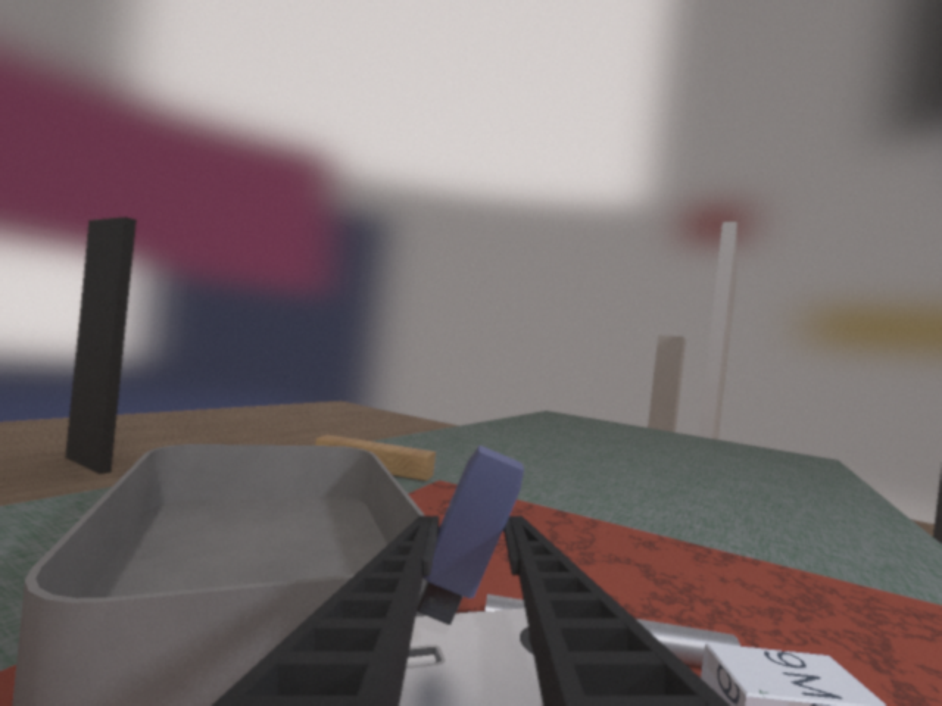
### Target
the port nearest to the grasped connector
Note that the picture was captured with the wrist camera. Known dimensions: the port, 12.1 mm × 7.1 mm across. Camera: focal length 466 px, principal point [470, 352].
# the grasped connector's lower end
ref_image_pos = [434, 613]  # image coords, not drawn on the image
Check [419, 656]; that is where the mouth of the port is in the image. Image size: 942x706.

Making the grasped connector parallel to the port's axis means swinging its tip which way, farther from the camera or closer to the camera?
closer

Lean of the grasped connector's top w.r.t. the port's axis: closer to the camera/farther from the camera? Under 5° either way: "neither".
neither

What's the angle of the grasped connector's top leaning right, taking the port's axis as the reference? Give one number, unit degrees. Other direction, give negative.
17

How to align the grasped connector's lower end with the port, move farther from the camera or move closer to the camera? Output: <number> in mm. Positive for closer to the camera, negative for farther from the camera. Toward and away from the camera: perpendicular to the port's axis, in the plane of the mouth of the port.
5.4

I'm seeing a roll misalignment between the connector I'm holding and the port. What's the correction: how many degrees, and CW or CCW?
18° CCW

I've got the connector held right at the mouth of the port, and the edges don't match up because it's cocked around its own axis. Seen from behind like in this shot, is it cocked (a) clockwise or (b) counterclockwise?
a
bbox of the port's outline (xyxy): [397, 646, 442, 666]
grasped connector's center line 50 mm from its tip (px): [497, 466]
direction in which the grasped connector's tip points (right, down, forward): [-0.39, 0.92, 0.04]
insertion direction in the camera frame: [-0.11, 0.99, 0.01]
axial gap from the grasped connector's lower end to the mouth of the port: 10.2 mm
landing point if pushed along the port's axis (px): [430, 645]
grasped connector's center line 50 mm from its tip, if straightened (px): [451, 453]
